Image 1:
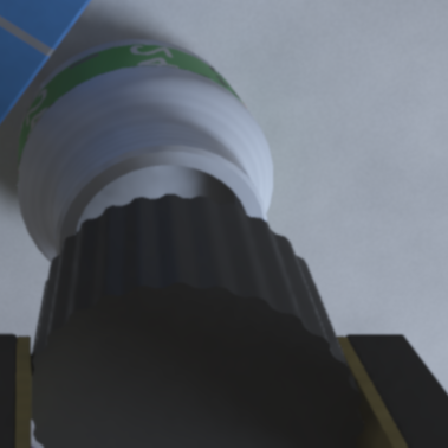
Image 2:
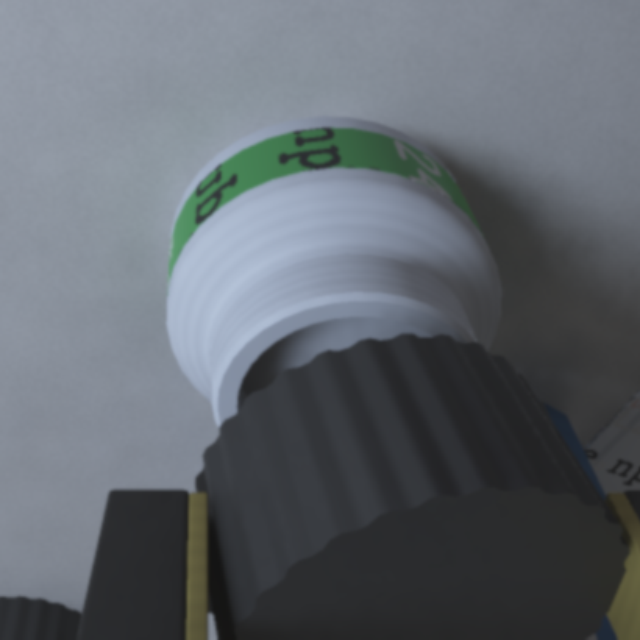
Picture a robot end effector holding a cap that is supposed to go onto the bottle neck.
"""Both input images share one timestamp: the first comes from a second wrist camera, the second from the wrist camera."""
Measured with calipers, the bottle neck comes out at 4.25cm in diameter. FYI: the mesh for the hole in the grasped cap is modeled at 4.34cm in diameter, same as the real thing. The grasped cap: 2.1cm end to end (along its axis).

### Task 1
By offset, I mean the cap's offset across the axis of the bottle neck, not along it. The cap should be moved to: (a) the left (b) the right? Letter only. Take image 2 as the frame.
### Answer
a
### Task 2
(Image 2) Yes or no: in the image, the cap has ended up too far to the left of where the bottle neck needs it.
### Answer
No
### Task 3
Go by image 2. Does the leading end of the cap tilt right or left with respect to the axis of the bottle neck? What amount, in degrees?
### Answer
left, 9 degrees
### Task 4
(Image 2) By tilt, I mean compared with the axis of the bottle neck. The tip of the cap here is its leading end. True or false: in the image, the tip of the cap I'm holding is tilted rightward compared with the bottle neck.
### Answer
False
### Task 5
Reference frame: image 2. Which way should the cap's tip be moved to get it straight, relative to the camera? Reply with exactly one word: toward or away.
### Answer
away
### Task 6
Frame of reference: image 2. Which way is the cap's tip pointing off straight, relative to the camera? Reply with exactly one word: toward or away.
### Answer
toward
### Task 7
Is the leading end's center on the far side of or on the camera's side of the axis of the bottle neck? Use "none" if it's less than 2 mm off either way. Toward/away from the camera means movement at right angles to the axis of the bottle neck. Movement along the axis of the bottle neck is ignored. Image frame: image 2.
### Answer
camera's side
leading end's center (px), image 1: [177, 310]
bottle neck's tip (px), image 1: [162, 241]
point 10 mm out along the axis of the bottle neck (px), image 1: [173, 278]
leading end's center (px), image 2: [368, 465]
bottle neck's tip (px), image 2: [350, 402]
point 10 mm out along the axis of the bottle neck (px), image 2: [361, 459]
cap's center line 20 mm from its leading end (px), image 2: [428, 619]
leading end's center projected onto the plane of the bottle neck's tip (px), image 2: [352, 384]
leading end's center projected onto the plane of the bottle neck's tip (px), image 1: [160, 257]
